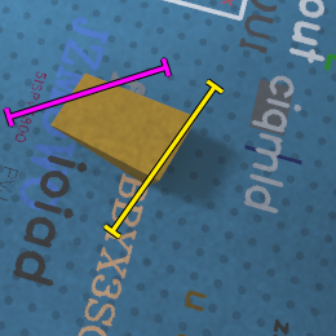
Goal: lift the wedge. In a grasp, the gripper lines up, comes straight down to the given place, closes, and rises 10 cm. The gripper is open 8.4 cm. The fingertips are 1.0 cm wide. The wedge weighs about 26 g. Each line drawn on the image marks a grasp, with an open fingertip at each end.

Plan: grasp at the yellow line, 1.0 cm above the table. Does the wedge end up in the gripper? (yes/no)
yes
